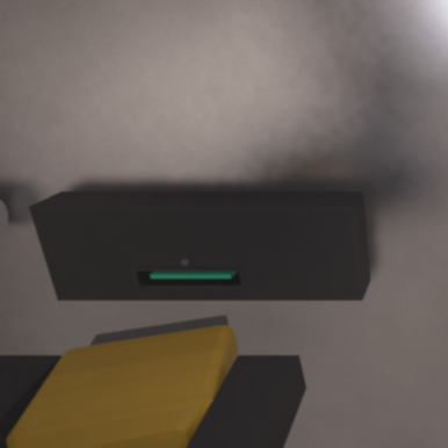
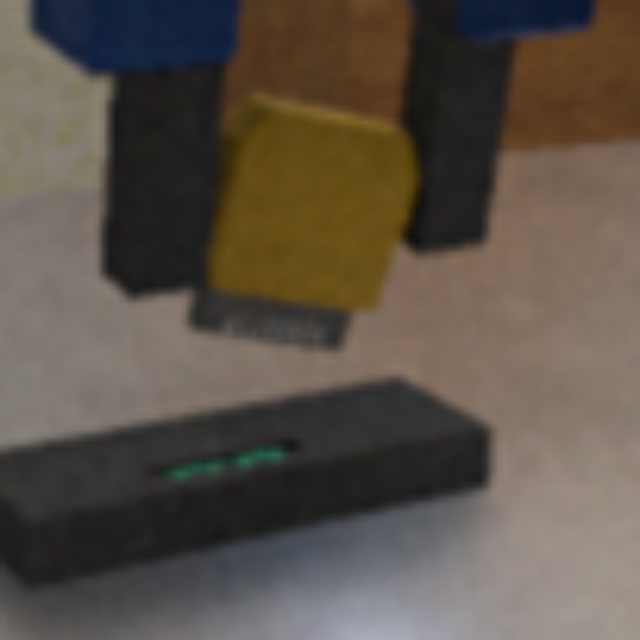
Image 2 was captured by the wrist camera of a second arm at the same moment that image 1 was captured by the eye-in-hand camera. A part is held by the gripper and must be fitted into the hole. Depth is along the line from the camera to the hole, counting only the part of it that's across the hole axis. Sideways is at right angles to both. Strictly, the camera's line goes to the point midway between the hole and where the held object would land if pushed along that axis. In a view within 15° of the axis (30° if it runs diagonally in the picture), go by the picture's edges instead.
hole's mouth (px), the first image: (188, 278)
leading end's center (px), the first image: (165, 330)
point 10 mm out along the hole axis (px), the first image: (168, 298)
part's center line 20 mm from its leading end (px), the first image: (137, 391)
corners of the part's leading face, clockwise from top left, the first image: (96, 333), (226, 314), (229, 327), (100, 348)
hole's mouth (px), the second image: (228, 458)
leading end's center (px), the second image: (264, 338)
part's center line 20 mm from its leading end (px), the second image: (300, 218)
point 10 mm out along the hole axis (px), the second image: (229, 400)
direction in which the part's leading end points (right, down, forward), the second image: [-0.29, 0.91, 0.30]
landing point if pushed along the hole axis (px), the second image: (261, 458)
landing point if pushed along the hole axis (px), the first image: (207, 285)
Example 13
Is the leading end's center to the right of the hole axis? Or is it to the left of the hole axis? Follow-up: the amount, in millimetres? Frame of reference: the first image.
right, 5 mm
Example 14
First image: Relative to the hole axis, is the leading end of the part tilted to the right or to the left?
left
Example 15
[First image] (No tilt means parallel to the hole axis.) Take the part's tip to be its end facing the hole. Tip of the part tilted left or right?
Left
